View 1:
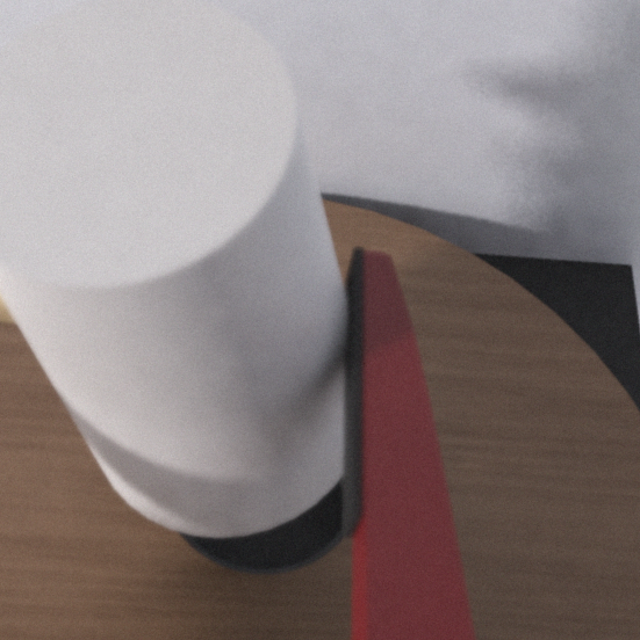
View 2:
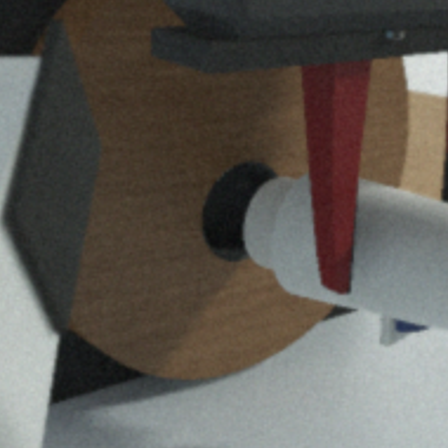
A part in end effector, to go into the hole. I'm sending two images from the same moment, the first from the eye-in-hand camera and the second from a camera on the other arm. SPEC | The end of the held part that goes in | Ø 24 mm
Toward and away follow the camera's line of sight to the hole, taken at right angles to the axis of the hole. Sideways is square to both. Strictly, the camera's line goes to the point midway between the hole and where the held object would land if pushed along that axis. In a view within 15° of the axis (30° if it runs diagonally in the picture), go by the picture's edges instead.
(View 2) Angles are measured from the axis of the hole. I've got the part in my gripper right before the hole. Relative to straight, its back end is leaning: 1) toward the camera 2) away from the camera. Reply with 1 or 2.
2
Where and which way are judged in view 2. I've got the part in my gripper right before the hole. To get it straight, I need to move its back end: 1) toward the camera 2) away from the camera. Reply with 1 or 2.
1
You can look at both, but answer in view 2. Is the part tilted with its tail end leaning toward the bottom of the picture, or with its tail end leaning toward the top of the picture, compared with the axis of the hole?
Up
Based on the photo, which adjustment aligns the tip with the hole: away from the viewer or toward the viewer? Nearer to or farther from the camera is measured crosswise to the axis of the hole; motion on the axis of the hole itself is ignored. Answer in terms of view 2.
Toward
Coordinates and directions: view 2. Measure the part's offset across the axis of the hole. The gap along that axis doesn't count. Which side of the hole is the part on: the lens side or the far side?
the far side
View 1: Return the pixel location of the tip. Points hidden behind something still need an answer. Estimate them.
(244, 442)
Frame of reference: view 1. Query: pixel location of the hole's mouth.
(262, 473)
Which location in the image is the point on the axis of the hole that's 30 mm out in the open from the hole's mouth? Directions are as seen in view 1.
(280, 374)
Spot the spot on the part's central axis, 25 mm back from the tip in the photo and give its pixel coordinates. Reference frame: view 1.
(209, 356)
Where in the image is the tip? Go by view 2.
(273, 221)
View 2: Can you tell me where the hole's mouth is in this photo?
(244, 211)
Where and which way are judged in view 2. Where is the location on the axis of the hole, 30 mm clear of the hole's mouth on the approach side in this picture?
(318, 244)
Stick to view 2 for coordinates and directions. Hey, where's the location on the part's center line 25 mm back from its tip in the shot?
(350, 241)
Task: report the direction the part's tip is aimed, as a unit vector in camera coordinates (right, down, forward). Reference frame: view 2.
[-0.82, -0.15, 0.55]
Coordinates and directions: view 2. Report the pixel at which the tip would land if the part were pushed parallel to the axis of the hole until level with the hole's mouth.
(252, 212)
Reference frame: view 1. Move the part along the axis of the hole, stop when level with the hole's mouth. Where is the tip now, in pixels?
(241, 467)
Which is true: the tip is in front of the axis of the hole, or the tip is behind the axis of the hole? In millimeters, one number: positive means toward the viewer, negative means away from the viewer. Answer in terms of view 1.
-0.4
